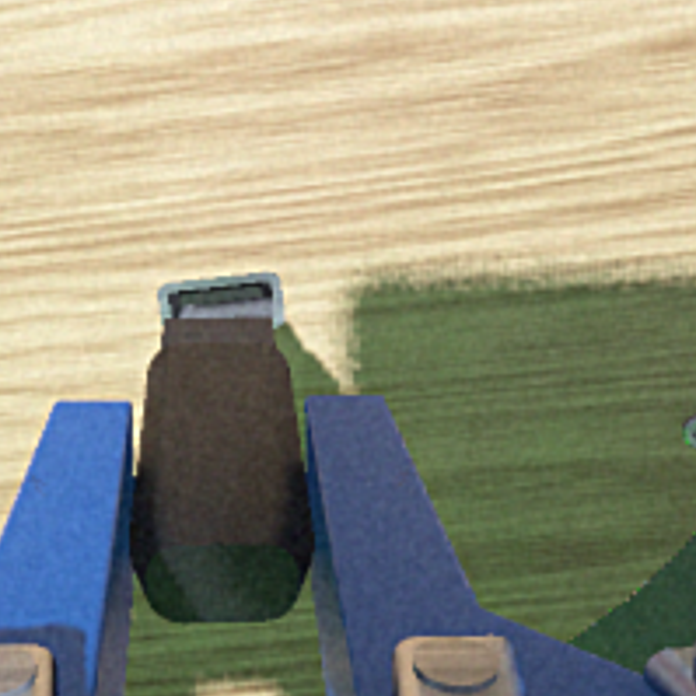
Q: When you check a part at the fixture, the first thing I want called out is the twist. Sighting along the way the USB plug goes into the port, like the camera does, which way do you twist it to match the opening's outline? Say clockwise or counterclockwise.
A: counterclockwise
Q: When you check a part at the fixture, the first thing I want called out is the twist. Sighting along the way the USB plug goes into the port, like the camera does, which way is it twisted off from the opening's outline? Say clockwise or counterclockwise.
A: clockwise
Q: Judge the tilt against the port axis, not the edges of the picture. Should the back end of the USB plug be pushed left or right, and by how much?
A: Left, 3°
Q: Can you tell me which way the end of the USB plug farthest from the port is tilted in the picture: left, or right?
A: Right
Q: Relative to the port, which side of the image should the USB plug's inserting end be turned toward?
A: Right
